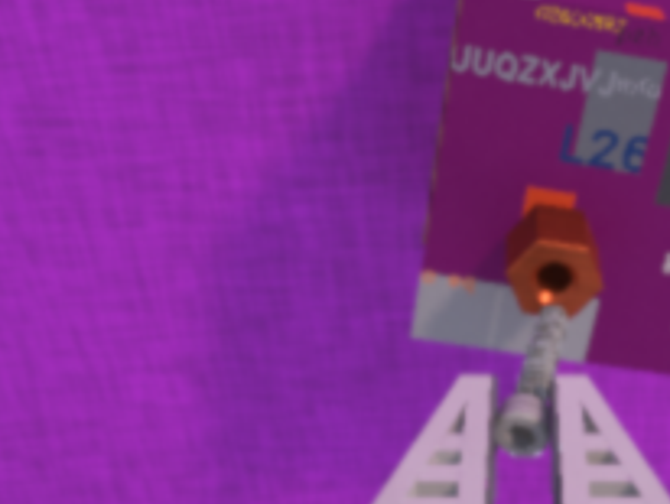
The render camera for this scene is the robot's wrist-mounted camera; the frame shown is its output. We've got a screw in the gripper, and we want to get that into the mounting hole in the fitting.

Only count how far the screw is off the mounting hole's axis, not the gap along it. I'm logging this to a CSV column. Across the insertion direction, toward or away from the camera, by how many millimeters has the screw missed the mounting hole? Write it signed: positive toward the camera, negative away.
-6.1
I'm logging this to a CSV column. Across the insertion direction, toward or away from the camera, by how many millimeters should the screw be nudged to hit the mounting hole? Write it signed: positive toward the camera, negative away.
6.1
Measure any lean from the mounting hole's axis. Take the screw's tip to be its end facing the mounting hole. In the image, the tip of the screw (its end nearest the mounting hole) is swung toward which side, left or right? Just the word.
right
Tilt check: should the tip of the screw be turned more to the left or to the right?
left
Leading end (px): (553, 318)
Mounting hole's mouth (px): (554, 282)
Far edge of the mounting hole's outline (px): (555, 297)
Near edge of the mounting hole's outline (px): (553, 266)
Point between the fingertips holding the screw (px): (523, 401)
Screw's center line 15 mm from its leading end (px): (538, 372)
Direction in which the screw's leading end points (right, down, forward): [0.17, -0.47, 0.86]
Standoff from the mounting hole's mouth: 0.0009 m
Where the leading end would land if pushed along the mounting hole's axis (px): (553, 315)
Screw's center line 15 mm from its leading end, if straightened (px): (555, 373)
